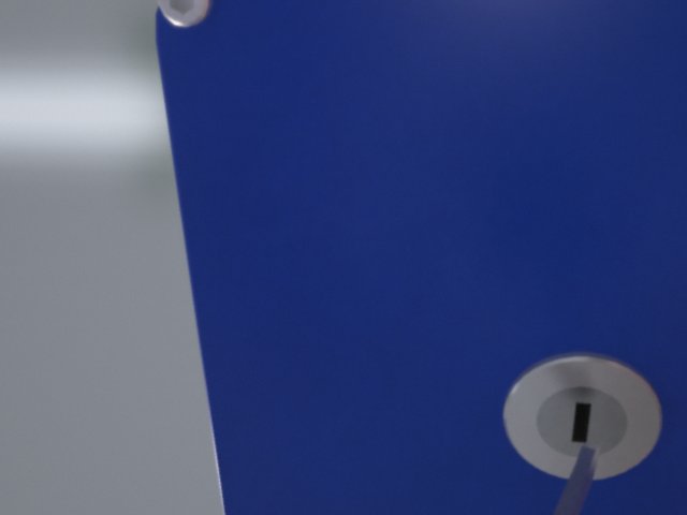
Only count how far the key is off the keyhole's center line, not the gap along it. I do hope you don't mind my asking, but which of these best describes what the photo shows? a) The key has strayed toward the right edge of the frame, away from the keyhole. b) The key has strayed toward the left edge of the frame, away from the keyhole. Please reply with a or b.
a

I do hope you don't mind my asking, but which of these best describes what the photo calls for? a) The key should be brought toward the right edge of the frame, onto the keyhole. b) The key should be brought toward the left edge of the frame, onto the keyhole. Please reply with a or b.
b

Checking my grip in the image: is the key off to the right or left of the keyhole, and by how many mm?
Right, 1.1 mm

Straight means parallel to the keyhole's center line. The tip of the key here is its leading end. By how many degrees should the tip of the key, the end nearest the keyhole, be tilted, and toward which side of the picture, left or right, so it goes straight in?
18.6° to the left

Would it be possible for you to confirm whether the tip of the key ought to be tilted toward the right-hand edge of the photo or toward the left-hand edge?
It ought to be tilted toward the left-hand edge.

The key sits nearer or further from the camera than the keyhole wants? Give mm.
Nearer, 0.7 mm.
